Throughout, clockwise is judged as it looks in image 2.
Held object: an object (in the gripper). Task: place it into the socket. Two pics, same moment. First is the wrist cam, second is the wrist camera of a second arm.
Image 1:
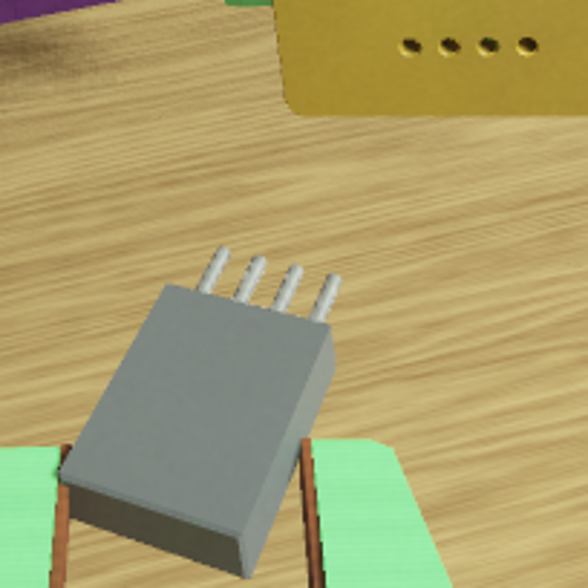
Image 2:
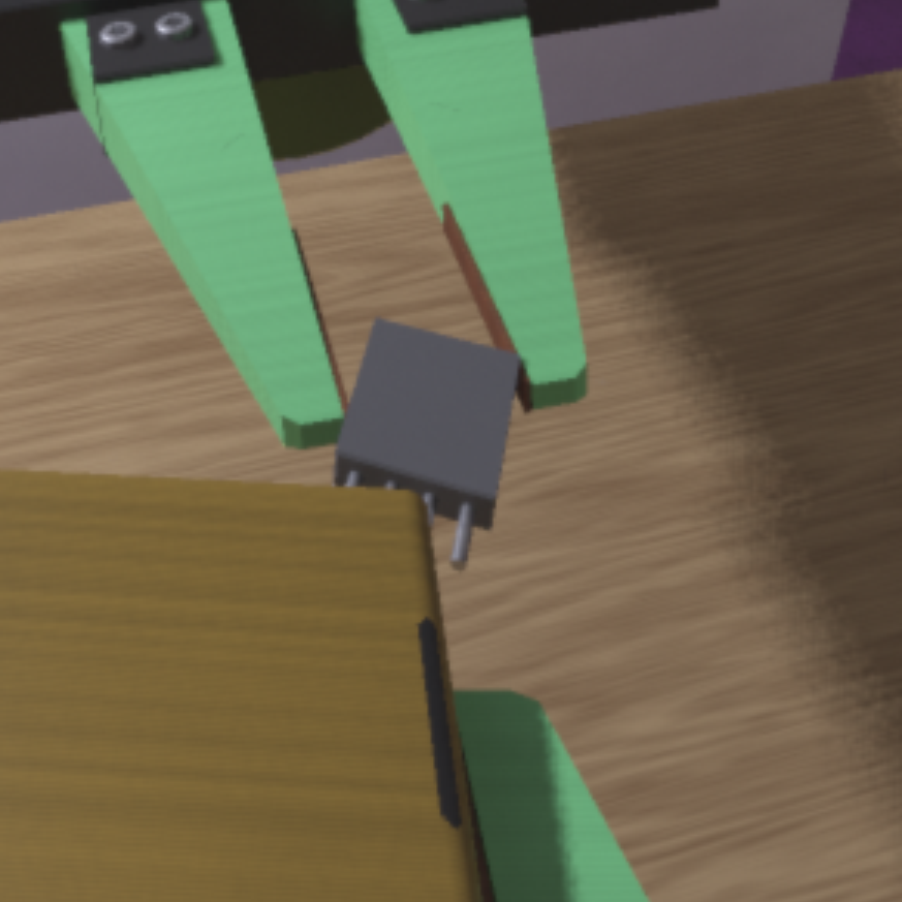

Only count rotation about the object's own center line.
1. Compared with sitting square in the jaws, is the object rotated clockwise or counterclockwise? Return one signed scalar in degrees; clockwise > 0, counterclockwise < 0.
8
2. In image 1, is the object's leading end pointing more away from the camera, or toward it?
away
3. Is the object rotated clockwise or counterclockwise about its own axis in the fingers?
clockwise
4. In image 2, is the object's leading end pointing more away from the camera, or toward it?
toward
